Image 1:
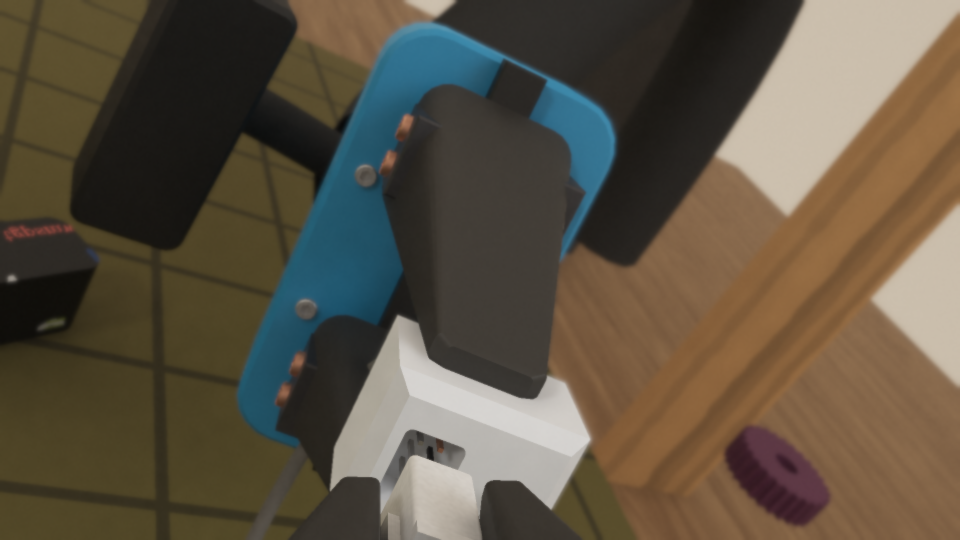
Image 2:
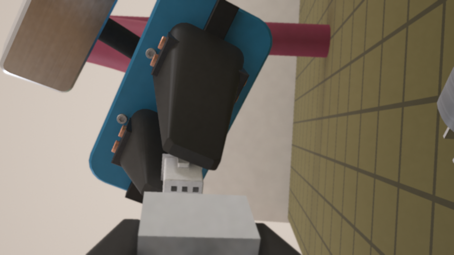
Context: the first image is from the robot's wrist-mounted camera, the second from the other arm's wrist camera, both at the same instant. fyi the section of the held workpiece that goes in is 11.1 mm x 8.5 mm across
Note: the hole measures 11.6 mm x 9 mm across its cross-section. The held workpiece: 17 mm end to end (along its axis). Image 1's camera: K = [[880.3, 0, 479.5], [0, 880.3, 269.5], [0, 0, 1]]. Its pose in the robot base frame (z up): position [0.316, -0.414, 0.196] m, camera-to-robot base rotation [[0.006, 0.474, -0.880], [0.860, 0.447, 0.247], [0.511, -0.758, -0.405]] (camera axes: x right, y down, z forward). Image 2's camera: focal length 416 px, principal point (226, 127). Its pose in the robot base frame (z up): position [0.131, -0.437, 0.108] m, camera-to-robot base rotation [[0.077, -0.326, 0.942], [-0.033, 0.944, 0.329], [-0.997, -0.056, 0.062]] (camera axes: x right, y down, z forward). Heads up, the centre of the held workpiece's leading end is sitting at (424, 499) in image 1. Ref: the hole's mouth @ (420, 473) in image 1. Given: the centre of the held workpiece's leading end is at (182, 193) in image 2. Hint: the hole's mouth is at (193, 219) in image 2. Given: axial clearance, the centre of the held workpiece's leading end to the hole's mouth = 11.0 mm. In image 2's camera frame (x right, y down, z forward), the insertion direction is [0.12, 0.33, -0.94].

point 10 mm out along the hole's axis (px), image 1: (424, 515)
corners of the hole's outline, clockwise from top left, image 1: (408, 427), (468, 449), (432, 517), (373, 496)
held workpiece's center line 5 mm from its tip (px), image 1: (426, 523)
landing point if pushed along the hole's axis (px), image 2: (183, 214)
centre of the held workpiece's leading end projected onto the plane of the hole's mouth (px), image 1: (420, 454)
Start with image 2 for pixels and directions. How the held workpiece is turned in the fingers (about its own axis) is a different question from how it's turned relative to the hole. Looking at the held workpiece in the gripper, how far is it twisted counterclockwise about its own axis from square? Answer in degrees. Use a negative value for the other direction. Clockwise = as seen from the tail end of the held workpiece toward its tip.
-20
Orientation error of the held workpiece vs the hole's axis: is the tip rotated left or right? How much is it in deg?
0 deg
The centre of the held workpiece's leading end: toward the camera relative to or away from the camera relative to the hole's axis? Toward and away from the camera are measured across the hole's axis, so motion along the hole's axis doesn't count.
toward
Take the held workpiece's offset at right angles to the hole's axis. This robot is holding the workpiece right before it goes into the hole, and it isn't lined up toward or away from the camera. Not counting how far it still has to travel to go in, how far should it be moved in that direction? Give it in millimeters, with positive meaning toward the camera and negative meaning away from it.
-2 mm
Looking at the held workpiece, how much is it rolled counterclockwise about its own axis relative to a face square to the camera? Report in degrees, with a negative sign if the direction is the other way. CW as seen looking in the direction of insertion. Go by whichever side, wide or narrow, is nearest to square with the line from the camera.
6
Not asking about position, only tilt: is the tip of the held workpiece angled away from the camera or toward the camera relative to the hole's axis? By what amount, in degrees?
0 deg
